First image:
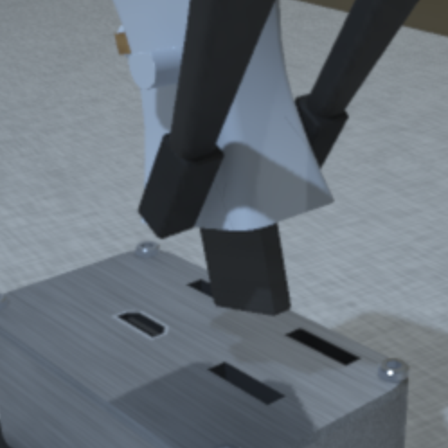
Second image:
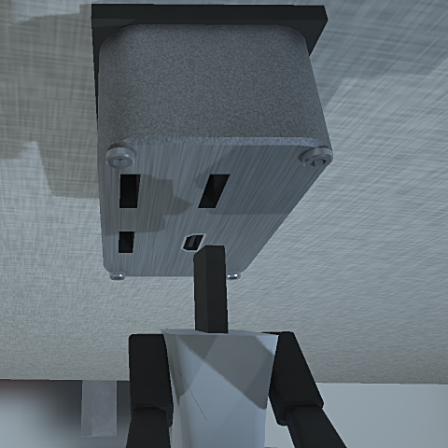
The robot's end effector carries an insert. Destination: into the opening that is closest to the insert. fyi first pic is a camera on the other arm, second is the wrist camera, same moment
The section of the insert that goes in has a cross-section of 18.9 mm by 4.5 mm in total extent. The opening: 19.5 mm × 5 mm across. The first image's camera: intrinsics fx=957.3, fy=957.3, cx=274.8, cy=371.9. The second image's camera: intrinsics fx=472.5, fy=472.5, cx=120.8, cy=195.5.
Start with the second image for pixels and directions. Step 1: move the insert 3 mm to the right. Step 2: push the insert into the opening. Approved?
No. Swing the insert's rear end 4 degrees to the right and 13 degrees nearer to the camera, pivoting on its tip. Then make that move, and push it straight in.
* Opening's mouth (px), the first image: [245, 382]
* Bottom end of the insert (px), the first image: [252, 307]
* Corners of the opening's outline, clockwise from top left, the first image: [206, 369], [224, 361], [286, 396], [267, 405]
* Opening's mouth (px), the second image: [212, 192]
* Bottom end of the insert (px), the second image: [207, 250]
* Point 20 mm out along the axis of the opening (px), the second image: [220, 264]
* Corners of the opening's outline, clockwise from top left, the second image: [210, 174], [230, 174], [215, 208], [197, 208]
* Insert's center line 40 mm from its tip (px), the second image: [213, 424]
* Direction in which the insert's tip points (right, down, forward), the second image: [0.01, -0.97, 0.24]
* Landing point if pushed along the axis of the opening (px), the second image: [202, 192]
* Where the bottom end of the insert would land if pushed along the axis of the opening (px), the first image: [254, 377]
